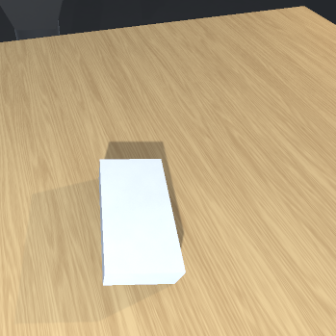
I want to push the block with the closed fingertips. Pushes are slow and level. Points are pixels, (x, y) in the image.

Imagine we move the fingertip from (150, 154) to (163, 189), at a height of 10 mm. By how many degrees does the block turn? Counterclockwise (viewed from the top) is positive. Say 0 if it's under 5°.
-13
